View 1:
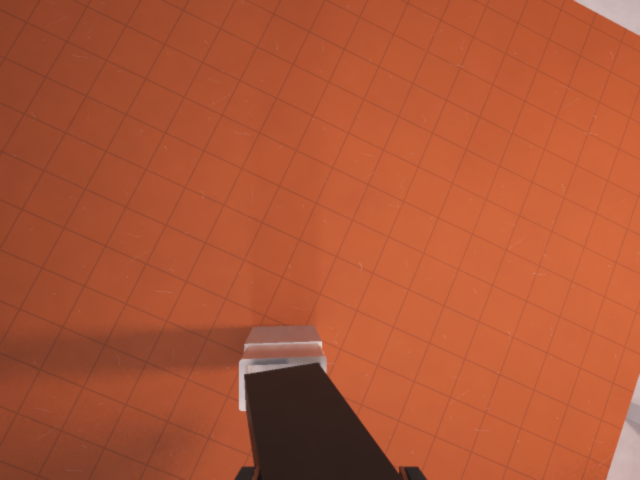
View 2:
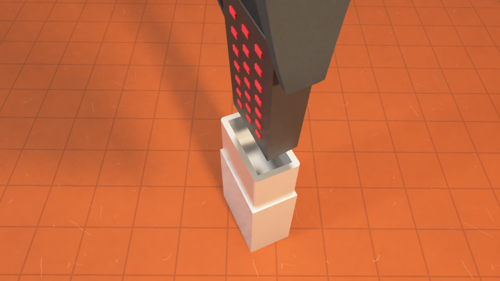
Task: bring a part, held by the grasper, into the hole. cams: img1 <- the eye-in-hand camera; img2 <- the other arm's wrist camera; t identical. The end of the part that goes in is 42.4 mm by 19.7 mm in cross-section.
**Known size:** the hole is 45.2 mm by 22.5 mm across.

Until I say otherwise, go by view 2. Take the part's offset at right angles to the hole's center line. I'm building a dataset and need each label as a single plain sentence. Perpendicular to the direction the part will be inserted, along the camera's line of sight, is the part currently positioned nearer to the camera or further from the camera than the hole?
It is positioned further from the camera.

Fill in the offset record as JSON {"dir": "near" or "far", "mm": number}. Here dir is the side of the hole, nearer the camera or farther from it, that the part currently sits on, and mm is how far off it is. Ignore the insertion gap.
{"dir": "far", "mm": 2}

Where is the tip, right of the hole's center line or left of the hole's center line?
Right

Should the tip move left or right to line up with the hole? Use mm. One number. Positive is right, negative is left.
-3

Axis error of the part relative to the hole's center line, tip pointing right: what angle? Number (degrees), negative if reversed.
1

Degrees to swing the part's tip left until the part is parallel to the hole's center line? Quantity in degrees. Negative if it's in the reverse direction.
1

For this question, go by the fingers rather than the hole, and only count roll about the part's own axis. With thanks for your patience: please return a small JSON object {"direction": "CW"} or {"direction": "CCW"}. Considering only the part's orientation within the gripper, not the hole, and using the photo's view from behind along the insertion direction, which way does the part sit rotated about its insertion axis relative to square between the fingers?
{"direction": "CCW"}

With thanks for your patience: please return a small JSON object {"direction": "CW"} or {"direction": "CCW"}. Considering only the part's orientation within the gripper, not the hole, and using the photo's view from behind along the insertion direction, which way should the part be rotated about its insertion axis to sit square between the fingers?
{"direction": "CW"}

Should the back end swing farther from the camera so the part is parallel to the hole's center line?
Yes

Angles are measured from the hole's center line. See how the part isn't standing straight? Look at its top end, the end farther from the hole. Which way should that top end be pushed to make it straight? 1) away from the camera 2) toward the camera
1

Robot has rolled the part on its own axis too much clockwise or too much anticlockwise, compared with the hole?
anticlockwise

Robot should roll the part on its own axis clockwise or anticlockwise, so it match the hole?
clockwise
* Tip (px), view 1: (282, 384)
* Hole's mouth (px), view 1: (283, 383)
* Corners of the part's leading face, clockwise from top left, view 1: (243, 374), (317, 362), (319, 394), (245, 408)
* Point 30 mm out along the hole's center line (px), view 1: (283, 403)
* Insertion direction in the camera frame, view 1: [-0.10, 0.08, 0.99]
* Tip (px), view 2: (264, 124)
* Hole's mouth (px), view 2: (258, 140)
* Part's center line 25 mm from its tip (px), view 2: (265, 104)
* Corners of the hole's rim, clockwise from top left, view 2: (227, 120), (259, 109), (292, 162), (258, 175)
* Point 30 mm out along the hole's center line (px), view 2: (260, 108)
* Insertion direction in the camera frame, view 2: [-0.01, 0.60, 0.80]
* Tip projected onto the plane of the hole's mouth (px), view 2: (263, 138)
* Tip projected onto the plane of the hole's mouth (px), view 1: (282, 377)

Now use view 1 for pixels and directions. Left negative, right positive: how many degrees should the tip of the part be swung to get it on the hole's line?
11°

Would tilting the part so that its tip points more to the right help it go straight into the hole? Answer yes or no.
yes
